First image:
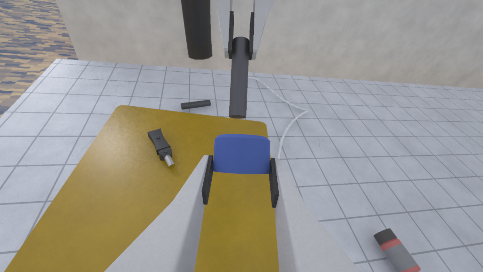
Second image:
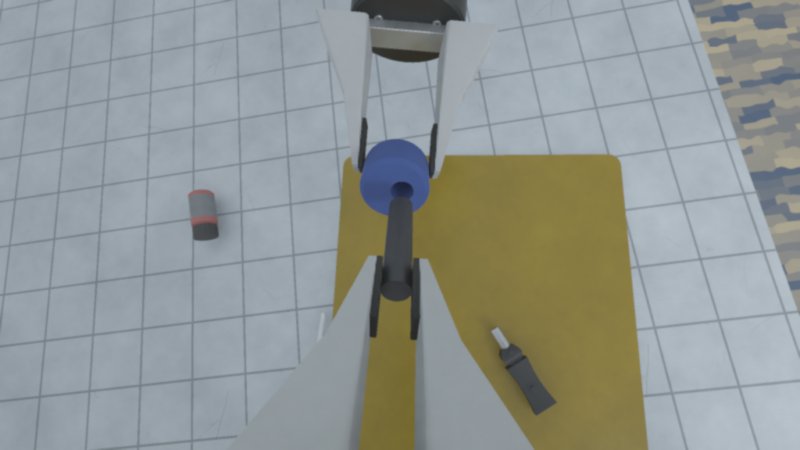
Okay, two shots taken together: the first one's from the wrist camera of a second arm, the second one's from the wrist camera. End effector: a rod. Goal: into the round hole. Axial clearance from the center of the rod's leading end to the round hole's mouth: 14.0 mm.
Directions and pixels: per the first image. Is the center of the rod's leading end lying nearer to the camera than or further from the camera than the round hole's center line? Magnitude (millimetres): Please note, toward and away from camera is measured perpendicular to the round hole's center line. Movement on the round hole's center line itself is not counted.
0 mm
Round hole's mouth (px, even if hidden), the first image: (236, 136)
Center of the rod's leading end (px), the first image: (237, 116)
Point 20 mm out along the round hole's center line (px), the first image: (237, 108)
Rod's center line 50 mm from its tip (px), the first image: (240, 49)
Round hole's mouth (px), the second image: (402, 191)
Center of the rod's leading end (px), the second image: (401, 206)
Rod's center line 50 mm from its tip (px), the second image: (396, 279)
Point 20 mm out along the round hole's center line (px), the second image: (400, 213)
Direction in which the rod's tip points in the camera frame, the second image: [0.04, -0.63, 0.78]
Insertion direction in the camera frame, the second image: [0.04, -0.63, 0.78]
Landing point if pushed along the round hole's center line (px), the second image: (402, 191)
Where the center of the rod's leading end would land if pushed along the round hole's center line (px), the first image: (236, 136)
